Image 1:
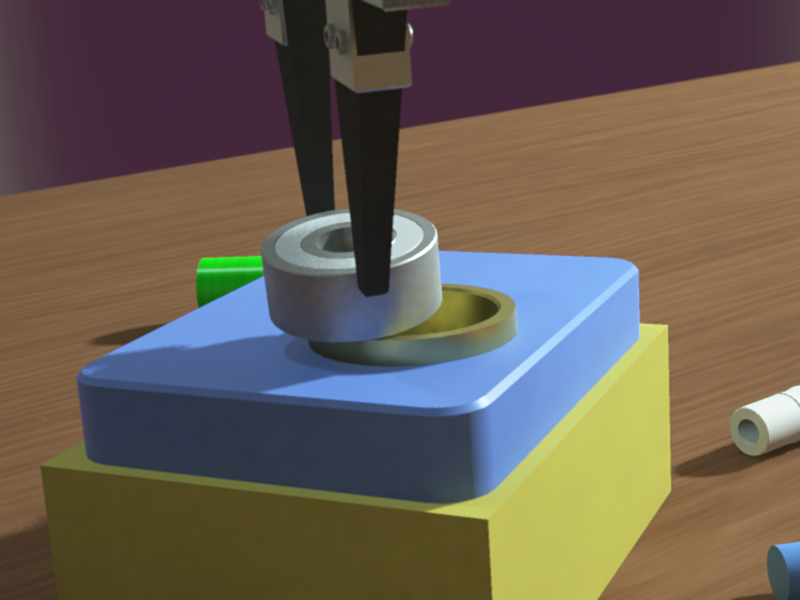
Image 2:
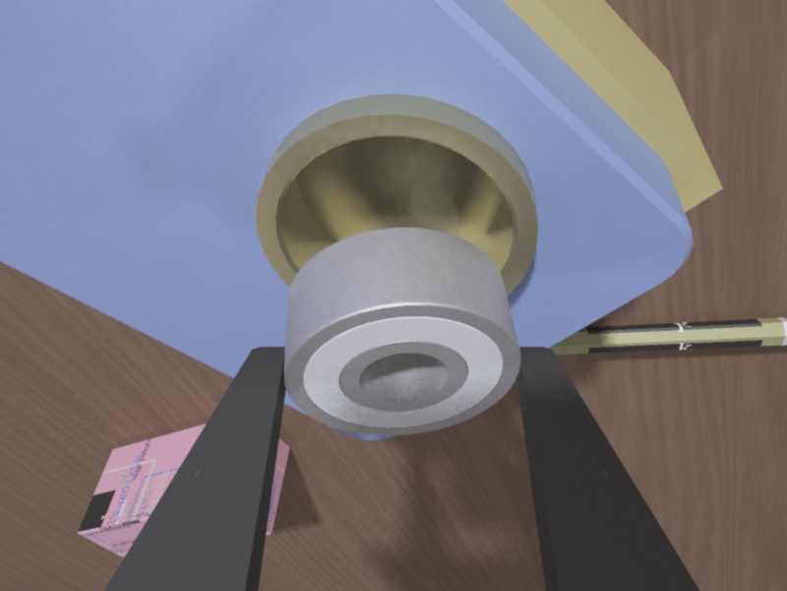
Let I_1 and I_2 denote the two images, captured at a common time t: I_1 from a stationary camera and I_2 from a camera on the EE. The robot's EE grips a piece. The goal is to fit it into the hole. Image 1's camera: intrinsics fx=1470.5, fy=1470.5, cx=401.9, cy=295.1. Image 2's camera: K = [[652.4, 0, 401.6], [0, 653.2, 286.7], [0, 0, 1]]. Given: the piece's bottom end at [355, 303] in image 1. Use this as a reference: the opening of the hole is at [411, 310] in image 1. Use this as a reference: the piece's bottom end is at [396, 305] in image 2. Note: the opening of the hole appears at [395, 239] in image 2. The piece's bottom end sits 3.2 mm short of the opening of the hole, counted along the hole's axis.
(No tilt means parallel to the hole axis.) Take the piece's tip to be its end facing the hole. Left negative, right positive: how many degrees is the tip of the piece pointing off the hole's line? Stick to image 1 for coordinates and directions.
2°

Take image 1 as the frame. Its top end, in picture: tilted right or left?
left

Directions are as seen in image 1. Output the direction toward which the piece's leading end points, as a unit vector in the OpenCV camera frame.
[0.09, 0.91, 0.41]

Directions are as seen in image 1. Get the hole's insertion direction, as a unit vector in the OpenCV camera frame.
[0.06, 0.96, 0.26]

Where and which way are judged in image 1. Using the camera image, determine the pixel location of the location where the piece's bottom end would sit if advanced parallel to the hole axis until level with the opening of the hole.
[356, 317]

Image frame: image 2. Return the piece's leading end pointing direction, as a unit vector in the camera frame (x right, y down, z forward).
[-0.08, -0.76, 0.65]

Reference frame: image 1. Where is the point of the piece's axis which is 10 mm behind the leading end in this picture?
[351, 260]

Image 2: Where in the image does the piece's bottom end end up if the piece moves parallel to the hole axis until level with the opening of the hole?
[397, 292]

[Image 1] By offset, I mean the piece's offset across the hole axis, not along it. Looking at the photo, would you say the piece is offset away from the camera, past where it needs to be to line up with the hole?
No

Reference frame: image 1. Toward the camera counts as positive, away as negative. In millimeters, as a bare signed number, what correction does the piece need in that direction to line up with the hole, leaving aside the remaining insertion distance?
-3

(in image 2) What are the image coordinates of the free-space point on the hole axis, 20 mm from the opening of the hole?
[385, 334]

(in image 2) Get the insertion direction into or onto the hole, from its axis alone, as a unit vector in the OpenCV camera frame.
[0.07, -0.71, 0.70]

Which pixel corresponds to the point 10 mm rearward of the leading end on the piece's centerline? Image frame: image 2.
[401, 353]

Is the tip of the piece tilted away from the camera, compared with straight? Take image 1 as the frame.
Yes

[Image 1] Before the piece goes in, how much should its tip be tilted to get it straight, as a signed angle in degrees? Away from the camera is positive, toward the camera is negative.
-9°

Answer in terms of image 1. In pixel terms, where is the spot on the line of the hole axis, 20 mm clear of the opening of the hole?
[405, 219]

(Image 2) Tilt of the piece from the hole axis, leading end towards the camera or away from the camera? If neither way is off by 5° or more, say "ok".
ok

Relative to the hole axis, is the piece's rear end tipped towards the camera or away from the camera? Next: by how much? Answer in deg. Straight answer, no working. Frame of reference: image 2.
Away, 3°

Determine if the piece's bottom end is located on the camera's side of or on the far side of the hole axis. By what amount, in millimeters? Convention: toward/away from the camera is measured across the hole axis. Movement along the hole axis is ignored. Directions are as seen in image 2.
Far side, 12 mm

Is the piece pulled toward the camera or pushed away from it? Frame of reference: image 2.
pushed
